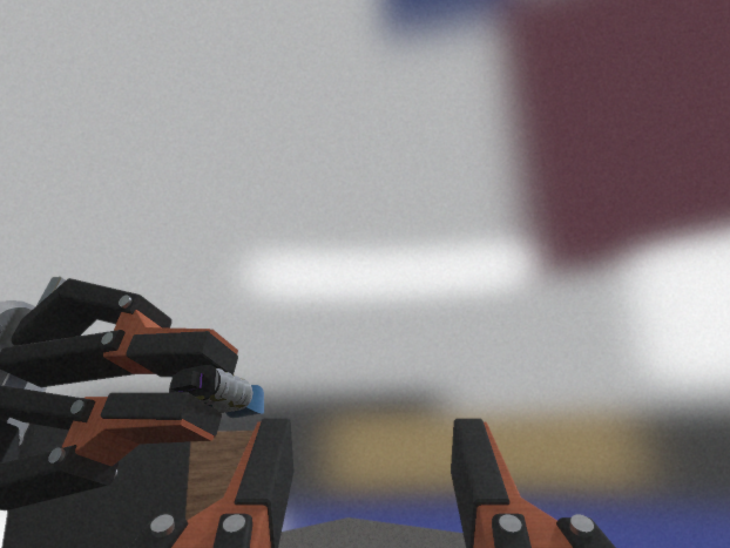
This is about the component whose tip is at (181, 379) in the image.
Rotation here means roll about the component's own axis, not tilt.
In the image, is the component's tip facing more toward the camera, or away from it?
Toward

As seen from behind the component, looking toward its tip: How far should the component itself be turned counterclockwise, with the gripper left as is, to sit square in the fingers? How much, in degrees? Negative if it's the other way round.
9.4

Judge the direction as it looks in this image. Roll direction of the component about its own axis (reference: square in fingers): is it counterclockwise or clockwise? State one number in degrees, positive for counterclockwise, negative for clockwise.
9.4
